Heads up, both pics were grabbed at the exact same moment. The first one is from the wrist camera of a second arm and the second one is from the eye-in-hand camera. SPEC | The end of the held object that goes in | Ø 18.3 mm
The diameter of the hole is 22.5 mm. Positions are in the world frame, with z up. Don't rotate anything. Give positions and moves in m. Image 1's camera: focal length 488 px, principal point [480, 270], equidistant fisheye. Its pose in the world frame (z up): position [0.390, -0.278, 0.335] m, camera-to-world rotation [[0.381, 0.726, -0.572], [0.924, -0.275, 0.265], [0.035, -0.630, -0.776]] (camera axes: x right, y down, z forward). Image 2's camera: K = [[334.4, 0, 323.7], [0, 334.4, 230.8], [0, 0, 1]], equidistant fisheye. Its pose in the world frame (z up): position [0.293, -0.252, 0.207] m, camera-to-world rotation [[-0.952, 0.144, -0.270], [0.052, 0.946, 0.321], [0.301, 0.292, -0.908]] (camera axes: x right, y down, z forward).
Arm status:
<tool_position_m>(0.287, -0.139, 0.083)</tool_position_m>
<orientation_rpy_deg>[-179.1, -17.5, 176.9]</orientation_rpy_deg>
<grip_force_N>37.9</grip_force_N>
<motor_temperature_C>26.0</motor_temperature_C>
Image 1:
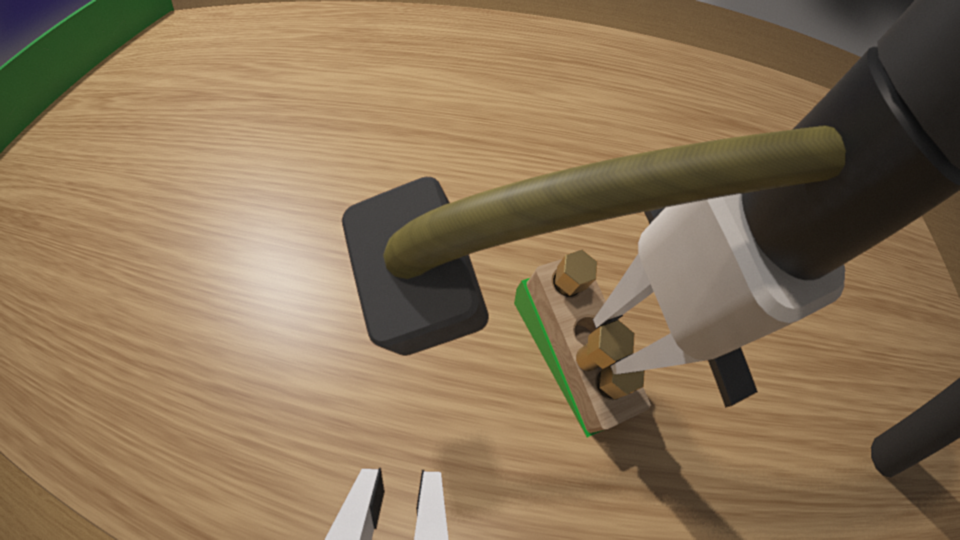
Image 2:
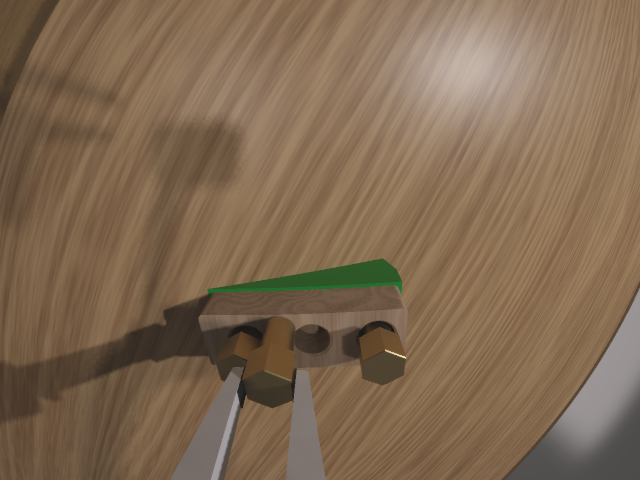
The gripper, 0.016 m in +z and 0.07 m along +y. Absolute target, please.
(0.287, -0.069, 0.099)
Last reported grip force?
37.9 N
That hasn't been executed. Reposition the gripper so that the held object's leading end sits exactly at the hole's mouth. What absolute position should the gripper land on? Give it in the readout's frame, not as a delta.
(0.270, -0.129, 0.088)
